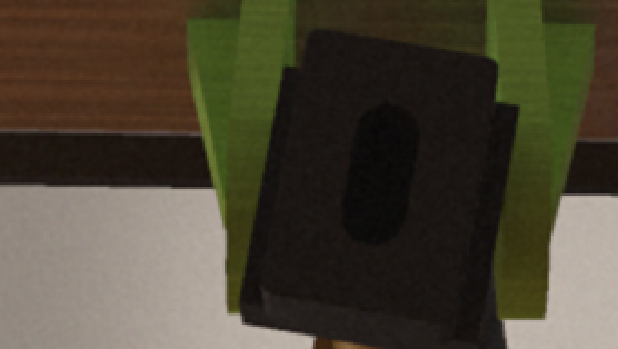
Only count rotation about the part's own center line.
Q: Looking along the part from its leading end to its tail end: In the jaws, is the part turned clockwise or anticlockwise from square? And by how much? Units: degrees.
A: Clockwise, 9.0°
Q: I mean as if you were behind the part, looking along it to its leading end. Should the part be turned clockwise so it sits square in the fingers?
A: Yes
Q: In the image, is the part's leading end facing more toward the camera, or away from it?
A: Toward
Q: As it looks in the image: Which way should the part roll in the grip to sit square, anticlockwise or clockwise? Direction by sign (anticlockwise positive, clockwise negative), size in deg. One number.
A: +9.0
